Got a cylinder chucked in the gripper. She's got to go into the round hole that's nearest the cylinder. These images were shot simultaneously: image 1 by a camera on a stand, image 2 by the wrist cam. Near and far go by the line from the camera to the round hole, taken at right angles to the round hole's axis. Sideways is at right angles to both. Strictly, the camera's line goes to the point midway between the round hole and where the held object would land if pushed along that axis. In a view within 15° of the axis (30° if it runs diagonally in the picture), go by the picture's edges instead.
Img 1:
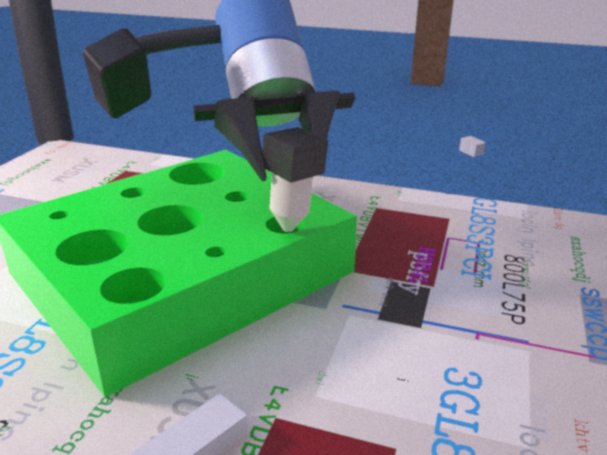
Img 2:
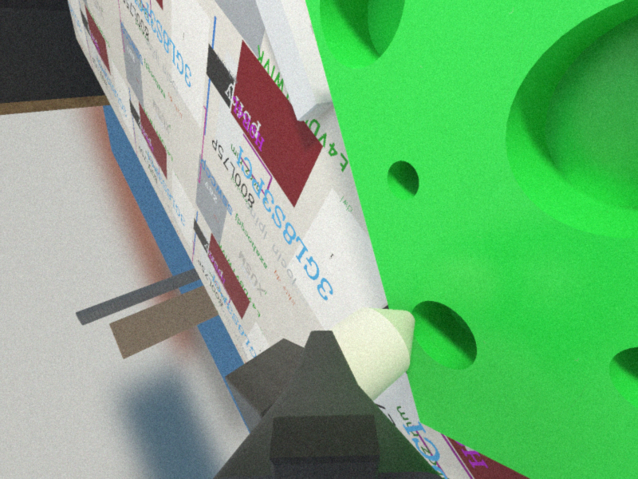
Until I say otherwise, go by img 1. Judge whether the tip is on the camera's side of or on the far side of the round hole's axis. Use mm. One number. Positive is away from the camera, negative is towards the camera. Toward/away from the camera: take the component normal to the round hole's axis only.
-14
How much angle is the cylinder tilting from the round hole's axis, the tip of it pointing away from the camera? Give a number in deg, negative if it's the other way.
-1
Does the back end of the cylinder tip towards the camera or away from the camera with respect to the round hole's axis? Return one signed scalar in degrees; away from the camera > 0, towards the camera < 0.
+1
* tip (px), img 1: (287, 229)
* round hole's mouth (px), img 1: (284, 224)
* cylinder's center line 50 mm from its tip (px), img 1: (293, 168)
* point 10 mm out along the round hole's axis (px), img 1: (284, 212)
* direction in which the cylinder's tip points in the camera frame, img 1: [-0.09, 0.88, 0.46]
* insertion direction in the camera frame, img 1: [-0.01, 0.87, 0.49]
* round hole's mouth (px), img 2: (441, 335)
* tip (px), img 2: (408, 317)
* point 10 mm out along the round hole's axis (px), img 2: (426, 347)
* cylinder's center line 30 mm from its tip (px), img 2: (357, 357)
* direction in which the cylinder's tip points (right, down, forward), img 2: [0.77, -0.39, 0.50]
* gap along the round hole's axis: 3 mm
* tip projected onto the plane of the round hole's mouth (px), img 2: (412, 314)
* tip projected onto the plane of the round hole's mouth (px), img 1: (288, 233)
